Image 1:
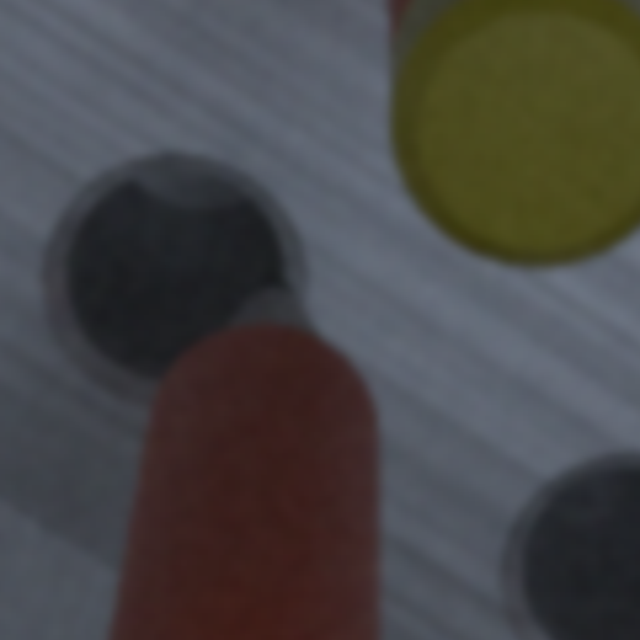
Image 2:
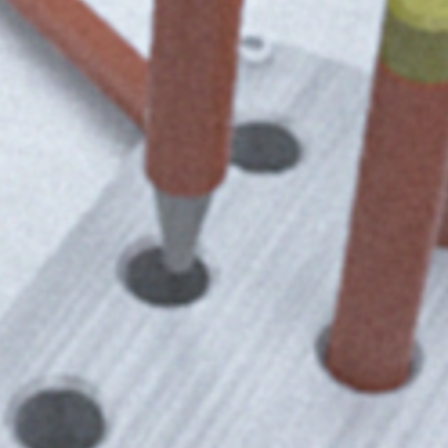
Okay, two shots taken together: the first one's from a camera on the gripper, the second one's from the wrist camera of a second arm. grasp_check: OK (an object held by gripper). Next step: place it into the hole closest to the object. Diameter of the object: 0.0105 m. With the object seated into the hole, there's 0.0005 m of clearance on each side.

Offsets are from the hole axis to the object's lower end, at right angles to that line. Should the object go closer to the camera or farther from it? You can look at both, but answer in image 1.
Farther
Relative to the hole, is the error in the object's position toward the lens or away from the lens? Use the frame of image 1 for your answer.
Toward the lens
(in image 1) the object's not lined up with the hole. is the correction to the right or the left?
to the left
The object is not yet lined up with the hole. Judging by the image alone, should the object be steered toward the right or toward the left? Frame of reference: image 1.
Toward the left
